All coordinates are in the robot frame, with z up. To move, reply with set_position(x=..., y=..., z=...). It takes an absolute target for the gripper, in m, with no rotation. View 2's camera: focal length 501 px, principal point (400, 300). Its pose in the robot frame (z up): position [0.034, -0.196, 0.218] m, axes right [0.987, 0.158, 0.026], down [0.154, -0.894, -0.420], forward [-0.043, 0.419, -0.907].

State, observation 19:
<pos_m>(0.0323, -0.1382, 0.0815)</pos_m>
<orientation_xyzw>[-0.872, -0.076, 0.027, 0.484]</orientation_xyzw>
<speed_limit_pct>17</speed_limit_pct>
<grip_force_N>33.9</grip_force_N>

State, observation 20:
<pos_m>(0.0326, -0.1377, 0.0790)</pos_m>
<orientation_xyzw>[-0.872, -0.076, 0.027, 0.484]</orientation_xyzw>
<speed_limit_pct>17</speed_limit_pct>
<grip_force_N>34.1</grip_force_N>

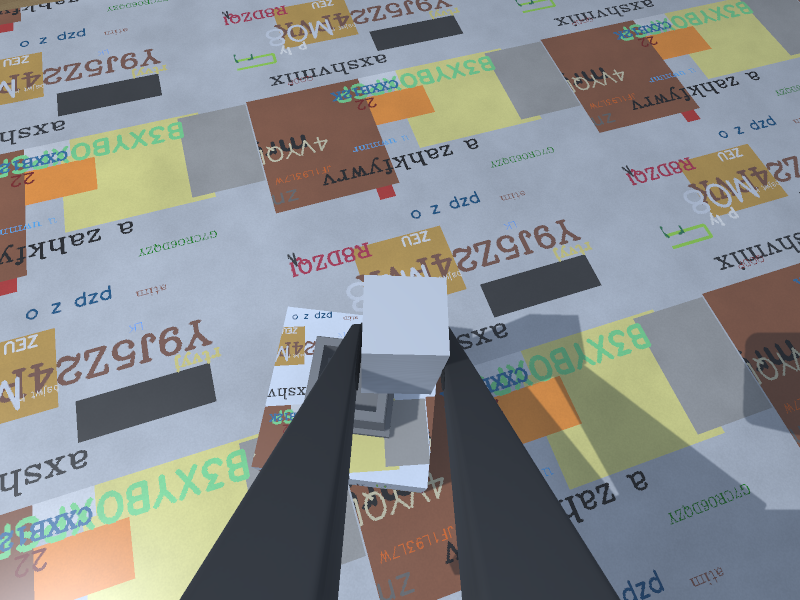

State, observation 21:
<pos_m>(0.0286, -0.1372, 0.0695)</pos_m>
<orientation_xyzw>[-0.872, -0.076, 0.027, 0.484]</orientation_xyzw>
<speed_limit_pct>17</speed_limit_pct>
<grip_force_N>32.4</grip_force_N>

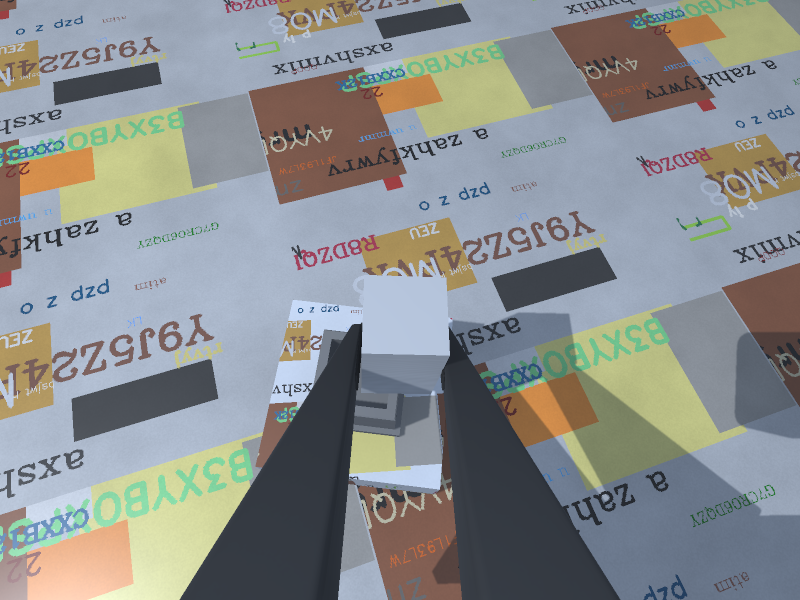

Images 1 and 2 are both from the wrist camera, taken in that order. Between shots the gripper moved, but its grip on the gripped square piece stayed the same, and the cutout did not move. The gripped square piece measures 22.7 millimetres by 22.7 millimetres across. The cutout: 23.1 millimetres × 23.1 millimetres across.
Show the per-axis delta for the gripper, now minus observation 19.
(-0.0037, 0.0010, -0.0120)

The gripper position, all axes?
(0.0286, -0.1372, 0.0695)

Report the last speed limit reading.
17%
